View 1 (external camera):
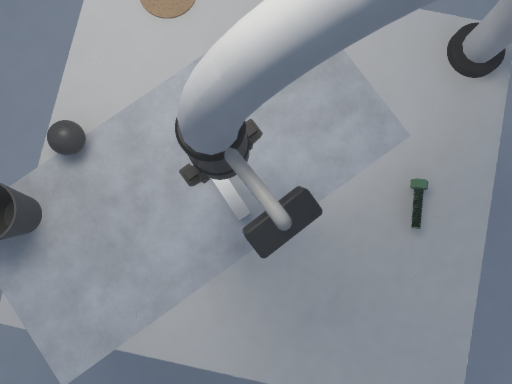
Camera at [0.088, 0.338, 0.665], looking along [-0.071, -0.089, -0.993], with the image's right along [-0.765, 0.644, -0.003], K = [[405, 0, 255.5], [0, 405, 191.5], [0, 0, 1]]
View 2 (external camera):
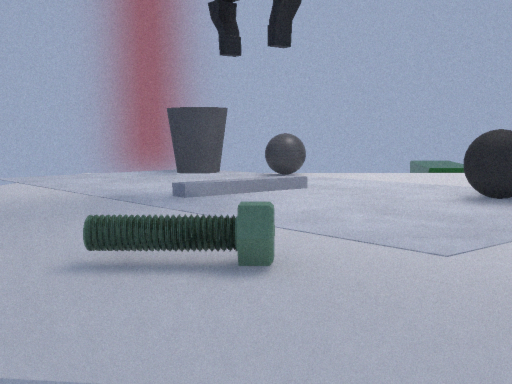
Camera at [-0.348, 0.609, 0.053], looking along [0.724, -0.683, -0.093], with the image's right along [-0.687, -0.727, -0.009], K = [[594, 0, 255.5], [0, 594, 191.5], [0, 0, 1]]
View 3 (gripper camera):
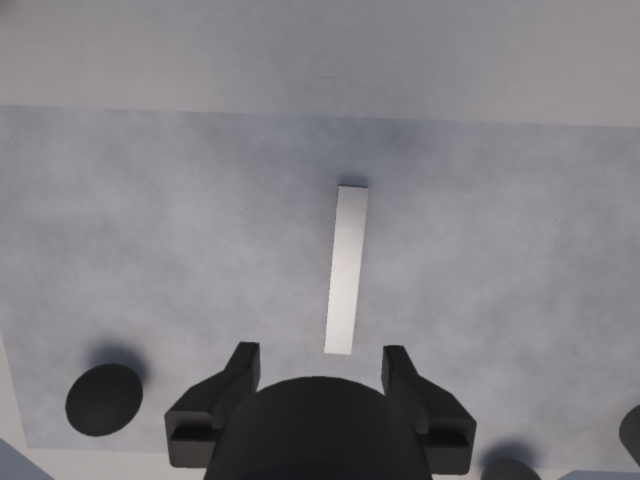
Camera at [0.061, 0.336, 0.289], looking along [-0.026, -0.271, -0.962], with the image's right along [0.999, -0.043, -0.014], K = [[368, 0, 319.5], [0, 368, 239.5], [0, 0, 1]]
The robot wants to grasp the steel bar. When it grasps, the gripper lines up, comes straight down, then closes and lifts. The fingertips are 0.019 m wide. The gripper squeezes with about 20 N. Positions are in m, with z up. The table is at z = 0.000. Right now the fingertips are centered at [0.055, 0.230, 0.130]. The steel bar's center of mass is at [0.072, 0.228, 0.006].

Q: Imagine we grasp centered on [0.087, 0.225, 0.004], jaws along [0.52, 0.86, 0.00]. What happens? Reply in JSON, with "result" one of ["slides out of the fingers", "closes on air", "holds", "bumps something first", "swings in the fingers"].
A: {"result": "bumps something first"}
